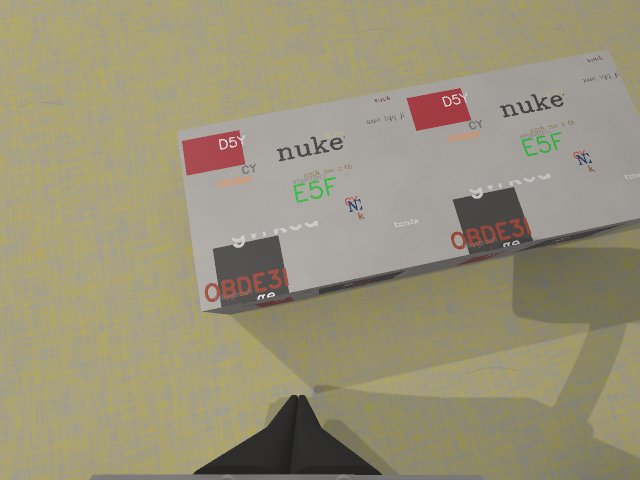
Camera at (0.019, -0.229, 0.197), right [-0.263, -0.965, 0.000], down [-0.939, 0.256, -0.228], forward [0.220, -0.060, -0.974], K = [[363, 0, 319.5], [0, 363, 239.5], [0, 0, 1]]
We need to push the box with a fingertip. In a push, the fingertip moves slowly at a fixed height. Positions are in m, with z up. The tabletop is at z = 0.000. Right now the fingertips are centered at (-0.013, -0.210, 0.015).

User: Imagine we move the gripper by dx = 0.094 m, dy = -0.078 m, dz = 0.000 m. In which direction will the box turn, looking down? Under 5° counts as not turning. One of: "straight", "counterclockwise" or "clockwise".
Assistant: clockwise
